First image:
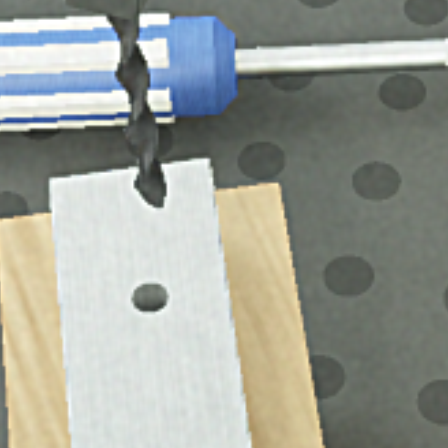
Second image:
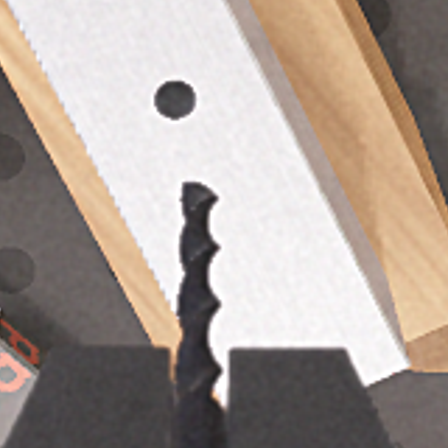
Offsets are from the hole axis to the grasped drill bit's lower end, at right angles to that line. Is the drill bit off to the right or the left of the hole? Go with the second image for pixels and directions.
It's off to the right.
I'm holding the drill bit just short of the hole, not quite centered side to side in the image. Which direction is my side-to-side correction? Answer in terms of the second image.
Leftward.
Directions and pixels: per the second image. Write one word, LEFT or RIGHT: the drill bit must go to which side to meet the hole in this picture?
LEFT
